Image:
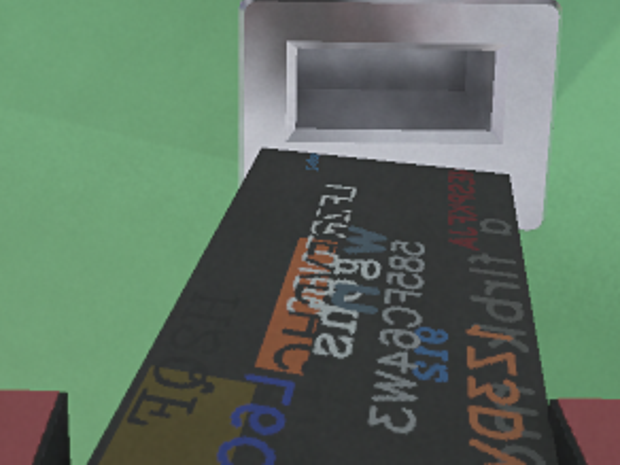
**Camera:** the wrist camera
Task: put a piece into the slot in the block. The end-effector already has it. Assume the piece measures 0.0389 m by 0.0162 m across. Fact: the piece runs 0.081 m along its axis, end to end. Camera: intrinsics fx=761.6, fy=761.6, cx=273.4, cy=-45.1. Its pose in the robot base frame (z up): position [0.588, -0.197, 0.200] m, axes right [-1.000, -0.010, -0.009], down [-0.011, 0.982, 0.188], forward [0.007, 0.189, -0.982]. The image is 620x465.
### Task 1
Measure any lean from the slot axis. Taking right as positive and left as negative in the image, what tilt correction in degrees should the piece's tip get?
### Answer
-12°
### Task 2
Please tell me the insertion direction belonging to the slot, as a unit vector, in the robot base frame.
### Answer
[0.00, 0.00, -1.00]
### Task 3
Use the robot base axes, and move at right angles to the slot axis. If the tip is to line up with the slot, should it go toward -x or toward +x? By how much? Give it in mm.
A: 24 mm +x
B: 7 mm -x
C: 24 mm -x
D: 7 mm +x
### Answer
B
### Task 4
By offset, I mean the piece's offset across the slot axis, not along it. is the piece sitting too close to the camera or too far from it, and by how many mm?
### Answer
too far from the camera, 4 mm
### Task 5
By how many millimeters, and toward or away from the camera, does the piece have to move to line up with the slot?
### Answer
4 mm toward the camera.
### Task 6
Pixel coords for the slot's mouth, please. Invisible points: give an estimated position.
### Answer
[396, 93]
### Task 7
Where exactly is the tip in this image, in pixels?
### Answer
[379, 205]
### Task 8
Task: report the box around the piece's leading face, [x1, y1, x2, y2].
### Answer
[266, 150, 504, 262]
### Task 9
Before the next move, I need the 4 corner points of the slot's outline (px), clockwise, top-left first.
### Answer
[297, 51], [499, 53], [493, 135], [295, 132]
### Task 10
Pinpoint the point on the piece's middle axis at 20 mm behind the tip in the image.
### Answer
[367, 278]
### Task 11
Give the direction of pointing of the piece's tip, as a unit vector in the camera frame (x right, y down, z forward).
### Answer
[0.22, -0.18, 0.96]
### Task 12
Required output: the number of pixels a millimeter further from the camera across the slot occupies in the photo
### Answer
4.7
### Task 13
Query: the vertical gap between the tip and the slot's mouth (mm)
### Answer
32
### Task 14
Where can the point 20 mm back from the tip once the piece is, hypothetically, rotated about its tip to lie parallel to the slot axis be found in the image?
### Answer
[398, 280]
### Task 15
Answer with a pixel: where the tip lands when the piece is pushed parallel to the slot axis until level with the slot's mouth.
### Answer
[359, 125]
